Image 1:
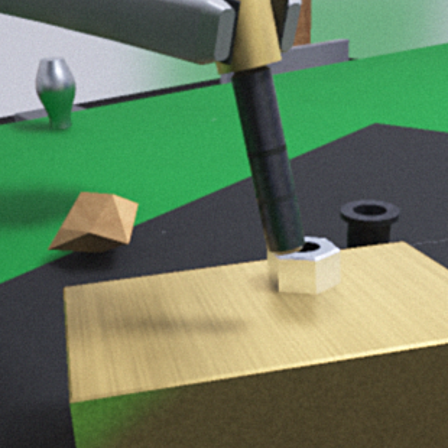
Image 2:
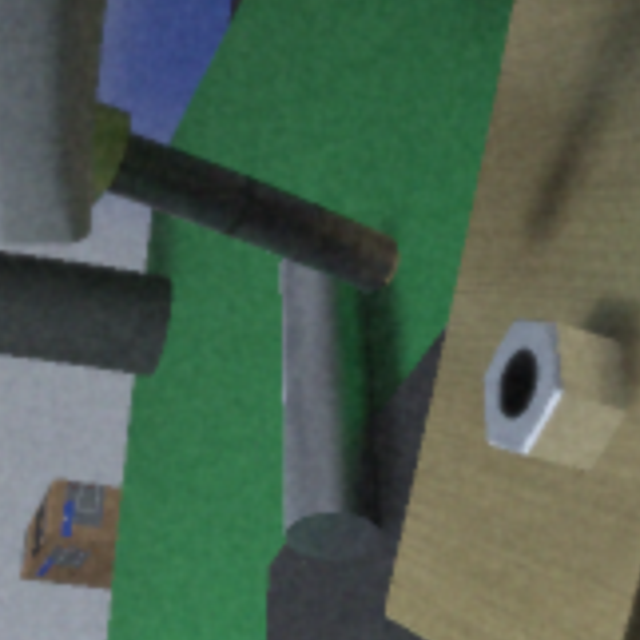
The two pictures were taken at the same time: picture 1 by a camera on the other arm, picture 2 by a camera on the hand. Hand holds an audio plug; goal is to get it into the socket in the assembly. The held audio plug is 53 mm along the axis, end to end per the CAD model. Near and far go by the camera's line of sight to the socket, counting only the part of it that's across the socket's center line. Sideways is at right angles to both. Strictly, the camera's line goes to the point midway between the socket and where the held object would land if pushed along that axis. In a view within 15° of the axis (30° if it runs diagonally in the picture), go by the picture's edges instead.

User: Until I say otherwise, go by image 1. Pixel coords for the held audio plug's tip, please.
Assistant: (287, 250)
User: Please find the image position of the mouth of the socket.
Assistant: (302, 247)
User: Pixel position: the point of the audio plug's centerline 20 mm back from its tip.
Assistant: (262, 131)
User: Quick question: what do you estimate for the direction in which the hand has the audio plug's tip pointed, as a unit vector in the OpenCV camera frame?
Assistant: [0.23, 0.93, 0.29]
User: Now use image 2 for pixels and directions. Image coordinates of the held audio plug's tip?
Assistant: (386, 267)
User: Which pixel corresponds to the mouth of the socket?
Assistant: (518, 383)
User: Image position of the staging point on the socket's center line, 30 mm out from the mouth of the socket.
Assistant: (197, 310)
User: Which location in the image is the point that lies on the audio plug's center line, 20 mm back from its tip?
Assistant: (206, 193)
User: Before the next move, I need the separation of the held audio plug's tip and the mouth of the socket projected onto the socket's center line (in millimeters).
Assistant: 6.7
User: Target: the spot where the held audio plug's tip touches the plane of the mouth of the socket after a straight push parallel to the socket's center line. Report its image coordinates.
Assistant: (446, 283)
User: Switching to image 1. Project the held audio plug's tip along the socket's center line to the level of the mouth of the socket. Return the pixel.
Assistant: (288, 288)
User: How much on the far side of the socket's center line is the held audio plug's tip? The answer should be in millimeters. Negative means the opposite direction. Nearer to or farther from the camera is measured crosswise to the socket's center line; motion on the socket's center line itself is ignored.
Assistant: -20.9
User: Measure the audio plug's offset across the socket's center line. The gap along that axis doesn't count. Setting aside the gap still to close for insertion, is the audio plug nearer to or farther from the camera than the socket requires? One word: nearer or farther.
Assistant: nearer
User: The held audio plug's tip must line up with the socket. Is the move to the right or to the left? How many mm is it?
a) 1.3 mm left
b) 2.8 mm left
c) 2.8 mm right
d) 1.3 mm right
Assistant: c
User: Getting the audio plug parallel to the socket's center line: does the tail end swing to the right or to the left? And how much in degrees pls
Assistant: 9.8° right
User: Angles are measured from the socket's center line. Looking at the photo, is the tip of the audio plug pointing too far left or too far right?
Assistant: It's pointing too far right.
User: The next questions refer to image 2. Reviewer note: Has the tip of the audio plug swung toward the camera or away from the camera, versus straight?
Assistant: The tip has swung 4.1° away from the camera.
